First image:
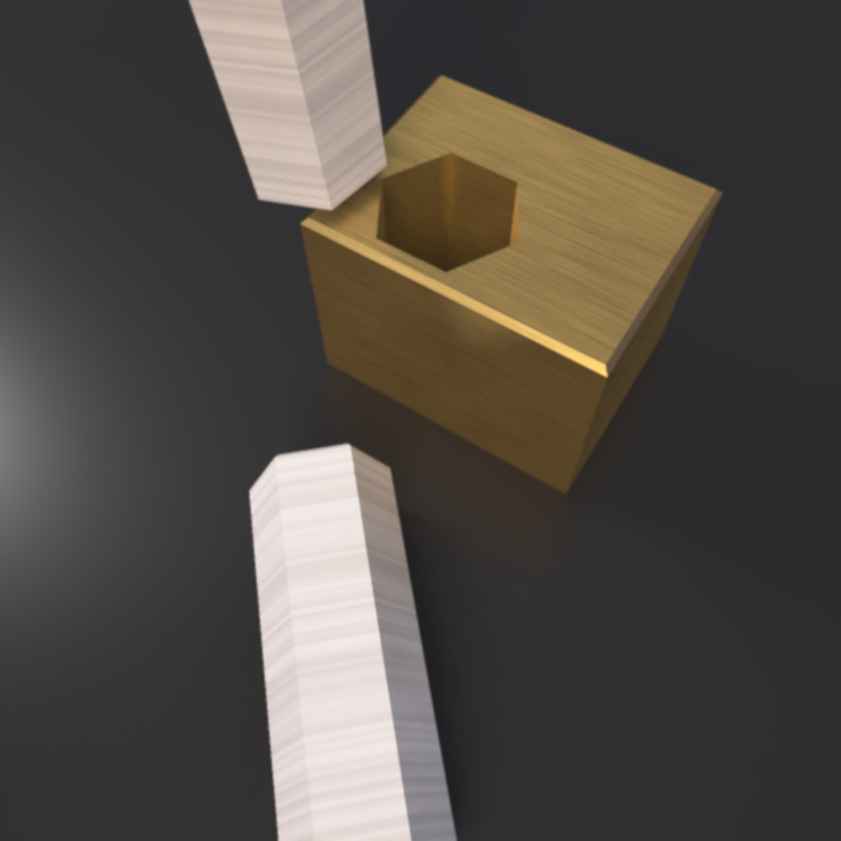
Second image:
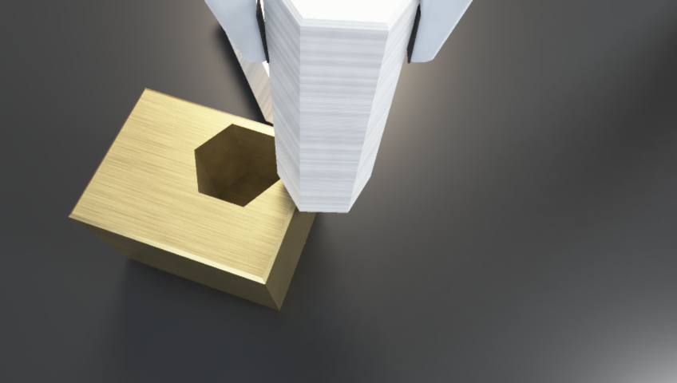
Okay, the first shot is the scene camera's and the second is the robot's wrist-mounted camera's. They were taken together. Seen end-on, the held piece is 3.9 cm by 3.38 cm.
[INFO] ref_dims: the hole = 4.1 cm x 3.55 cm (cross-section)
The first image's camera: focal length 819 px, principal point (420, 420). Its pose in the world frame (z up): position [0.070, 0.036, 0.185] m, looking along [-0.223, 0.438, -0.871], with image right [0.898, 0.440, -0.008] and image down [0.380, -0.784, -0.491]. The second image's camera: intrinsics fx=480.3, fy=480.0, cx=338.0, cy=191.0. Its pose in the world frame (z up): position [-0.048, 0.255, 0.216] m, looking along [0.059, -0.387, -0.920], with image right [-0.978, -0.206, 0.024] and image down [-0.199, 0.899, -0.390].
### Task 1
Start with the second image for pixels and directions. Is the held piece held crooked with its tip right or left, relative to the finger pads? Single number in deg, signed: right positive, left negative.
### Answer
-4
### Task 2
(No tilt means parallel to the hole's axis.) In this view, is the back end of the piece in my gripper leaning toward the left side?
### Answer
No
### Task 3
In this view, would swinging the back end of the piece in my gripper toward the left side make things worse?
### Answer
No
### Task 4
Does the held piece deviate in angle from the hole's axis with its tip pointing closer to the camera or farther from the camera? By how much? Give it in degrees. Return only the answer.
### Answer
2 degrees closer
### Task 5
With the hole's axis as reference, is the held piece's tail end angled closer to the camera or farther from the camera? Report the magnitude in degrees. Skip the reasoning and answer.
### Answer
2 degrees farther
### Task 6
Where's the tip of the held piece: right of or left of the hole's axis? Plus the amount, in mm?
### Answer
35 mm right
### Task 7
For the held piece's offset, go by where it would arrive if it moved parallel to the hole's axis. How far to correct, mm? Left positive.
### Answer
35 mm
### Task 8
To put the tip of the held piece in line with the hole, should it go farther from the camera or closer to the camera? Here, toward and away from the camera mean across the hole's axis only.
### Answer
Farther
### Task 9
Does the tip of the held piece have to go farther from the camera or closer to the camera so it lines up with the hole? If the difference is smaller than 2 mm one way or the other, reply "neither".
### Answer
Farther
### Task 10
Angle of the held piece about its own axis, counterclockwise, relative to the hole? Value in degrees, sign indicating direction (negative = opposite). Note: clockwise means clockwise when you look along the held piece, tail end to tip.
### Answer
18
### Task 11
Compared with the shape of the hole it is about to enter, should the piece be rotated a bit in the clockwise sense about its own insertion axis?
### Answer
Yes
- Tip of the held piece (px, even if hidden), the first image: (315, 159)
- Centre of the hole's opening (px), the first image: (448, 209)
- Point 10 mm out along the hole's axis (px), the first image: (449, 180)
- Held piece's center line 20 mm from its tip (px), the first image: (300, 97)
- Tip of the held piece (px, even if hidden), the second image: (324, 176)
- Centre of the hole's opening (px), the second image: (237, 163)
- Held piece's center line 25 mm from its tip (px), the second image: (327, 145)
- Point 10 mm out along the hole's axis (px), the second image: (233, 152)
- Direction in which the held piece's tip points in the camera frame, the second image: [-0.07, 0.44, 0.90]
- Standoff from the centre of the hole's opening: 2 mm
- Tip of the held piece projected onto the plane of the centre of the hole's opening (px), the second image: (324, 178)
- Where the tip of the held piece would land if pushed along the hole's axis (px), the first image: (317, 166)
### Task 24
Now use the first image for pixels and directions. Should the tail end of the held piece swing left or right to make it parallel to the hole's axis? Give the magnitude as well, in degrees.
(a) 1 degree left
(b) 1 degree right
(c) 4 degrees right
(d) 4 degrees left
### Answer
c
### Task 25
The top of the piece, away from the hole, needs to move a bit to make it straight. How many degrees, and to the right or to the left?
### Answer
4° to the right
